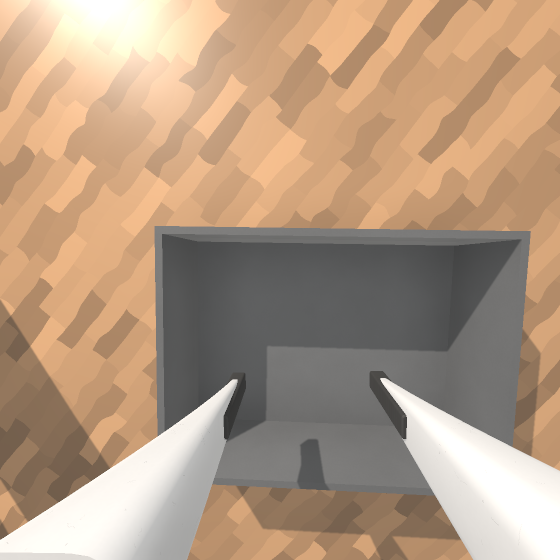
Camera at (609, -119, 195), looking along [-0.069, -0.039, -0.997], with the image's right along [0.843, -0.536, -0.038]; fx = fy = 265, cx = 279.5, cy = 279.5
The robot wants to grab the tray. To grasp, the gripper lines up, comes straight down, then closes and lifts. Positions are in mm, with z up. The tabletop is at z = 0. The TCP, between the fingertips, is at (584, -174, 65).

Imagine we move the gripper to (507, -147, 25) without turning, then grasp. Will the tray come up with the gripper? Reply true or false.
true

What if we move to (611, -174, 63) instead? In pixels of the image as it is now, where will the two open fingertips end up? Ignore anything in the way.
(291, 351) and (415, 349)

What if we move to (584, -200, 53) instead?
(274, 409) and (387, 409)
